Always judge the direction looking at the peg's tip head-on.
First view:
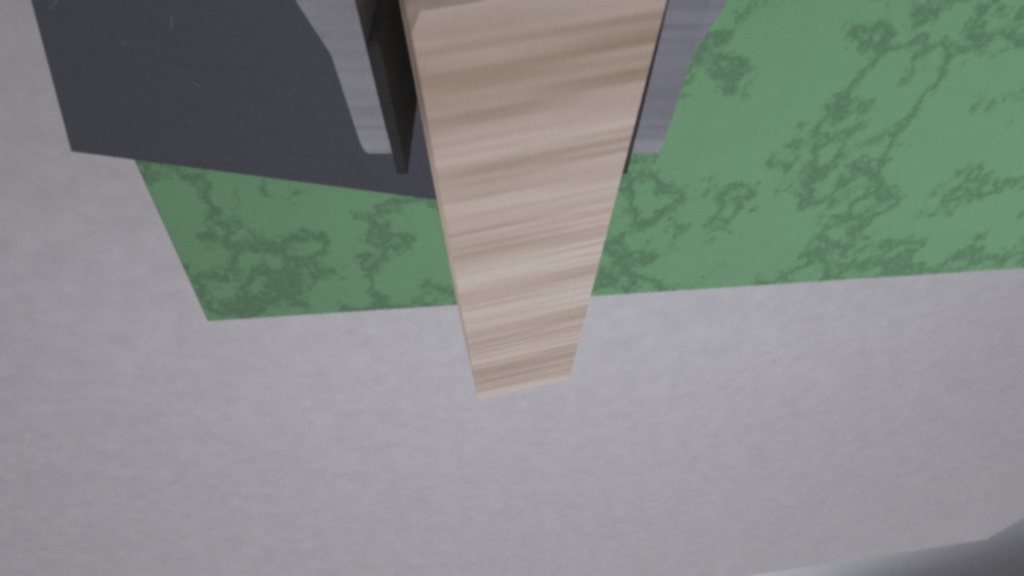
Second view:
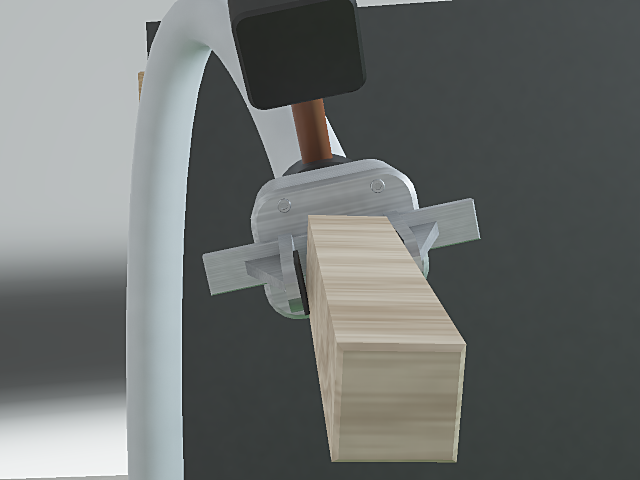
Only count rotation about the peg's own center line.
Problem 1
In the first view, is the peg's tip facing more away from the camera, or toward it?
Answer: away

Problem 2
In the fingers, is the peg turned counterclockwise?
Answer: no

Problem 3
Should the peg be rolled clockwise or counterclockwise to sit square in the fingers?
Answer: counterclockwise
